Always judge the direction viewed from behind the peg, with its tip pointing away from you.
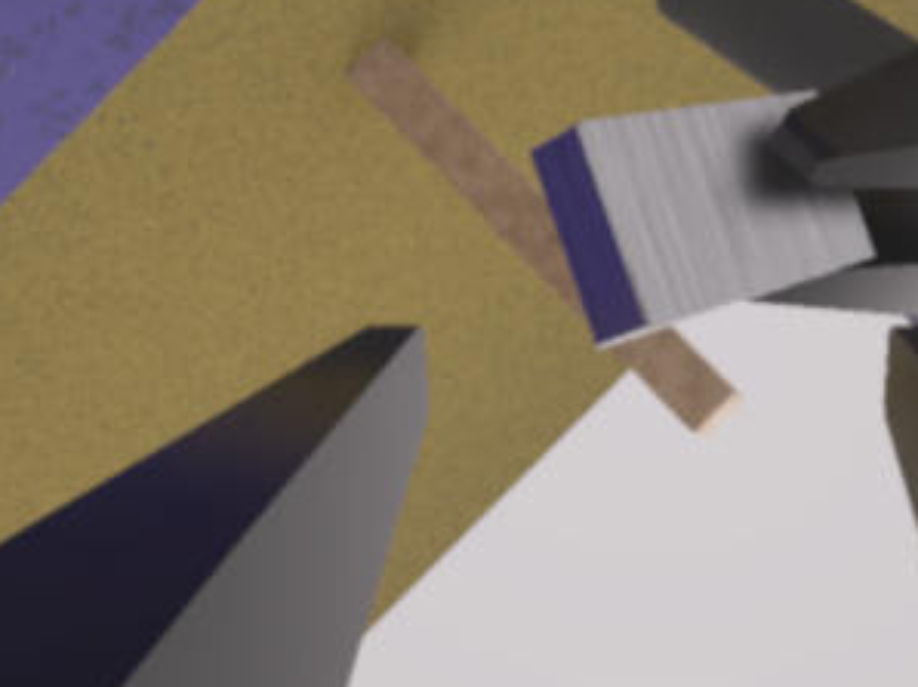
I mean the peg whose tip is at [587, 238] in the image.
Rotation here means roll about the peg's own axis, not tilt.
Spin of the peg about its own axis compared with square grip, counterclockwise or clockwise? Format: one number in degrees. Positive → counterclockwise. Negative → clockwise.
30

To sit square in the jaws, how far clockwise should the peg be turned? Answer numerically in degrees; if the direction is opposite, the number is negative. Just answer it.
30
